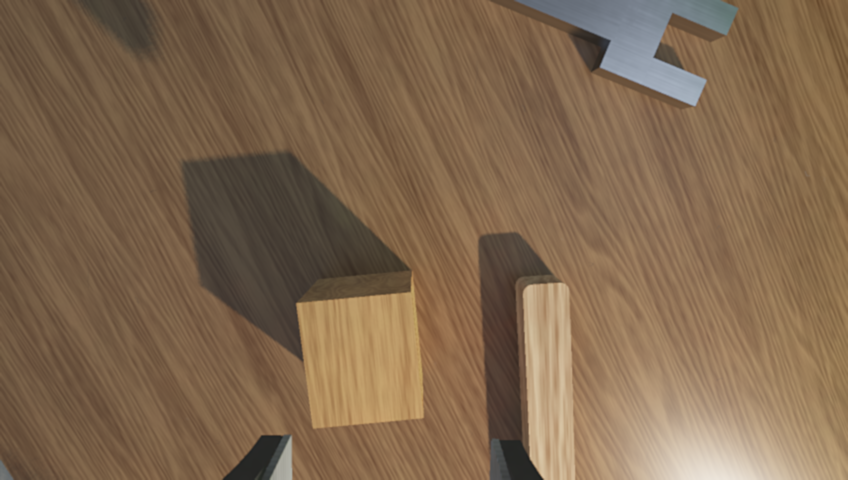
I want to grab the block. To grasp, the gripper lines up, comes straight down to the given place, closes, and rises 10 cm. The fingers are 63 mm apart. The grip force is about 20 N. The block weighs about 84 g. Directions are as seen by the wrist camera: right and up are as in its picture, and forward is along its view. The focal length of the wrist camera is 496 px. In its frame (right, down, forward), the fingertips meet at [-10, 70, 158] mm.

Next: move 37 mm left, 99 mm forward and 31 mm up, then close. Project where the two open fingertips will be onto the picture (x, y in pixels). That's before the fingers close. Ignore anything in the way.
[272, 312] and [394, 315]

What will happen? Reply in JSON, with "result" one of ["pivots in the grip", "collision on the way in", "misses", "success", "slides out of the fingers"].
{"result": "collision on the way in"}

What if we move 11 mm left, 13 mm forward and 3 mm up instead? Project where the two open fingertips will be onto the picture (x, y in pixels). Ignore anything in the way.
[270, 432] and [454, 435]

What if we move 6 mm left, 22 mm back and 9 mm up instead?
[249, 458] and [480, 463]
